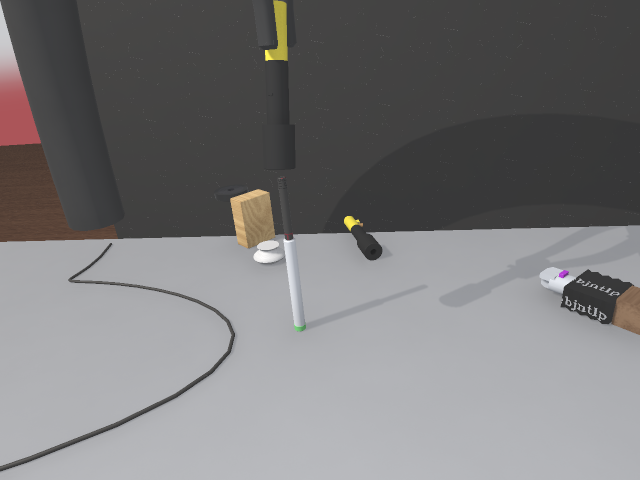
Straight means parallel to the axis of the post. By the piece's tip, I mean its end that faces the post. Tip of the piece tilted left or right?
Left

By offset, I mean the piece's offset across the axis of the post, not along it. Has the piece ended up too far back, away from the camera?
No

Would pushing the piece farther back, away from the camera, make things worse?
No

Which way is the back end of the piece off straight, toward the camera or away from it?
Away from the camera, by 9°.
